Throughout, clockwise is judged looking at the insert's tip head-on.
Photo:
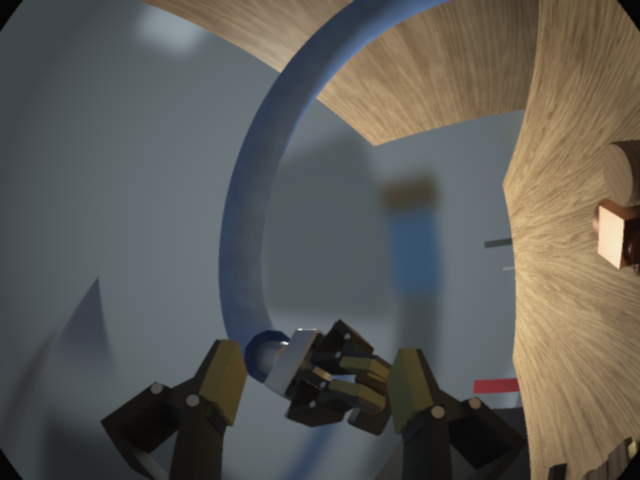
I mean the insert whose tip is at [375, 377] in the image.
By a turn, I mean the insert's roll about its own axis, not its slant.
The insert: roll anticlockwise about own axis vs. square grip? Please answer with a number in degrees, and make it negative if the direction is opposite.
-6.7
